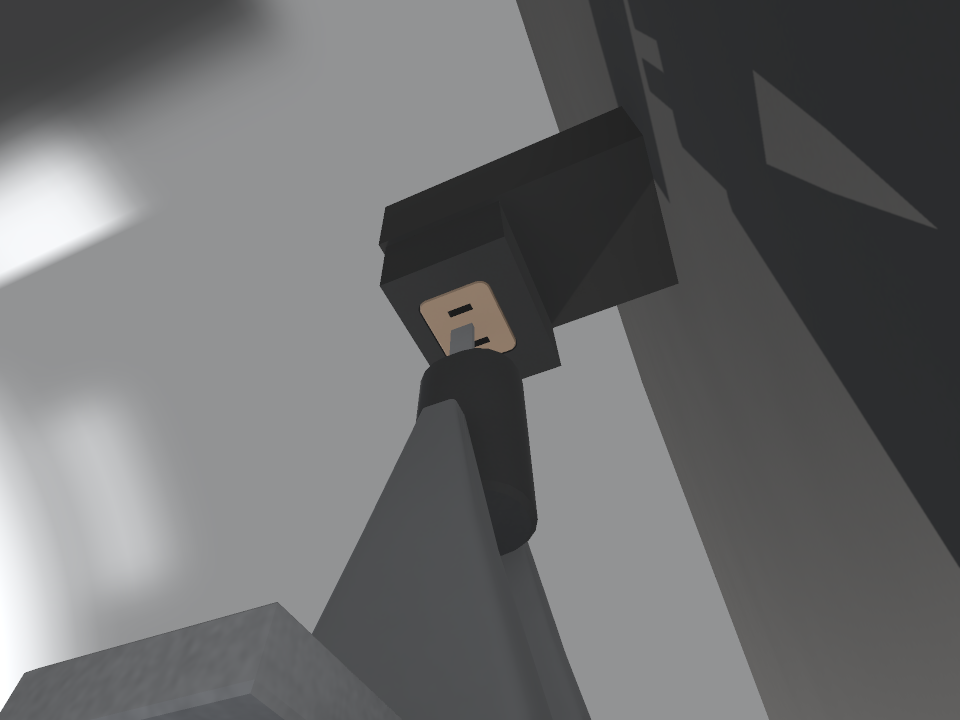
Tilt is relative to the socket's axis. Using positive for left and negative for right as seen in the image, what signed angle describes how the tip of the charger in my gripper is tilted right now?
-2°

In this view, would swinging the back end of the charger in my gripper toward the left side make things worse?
Yes

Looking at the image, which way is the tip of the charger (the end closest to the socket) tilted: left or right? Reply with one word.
right

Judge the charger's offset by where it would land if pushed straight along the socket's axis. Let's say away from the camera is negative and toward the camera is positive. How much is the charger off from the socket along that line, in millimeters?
-1 mm

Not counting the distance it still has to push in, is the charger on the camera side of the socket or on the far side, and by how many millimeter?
On the far side, 1 mm.

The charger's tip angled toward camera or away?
away

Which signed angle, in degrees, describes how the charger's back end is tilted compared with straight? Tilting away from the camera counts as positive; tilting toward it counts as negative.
-5°
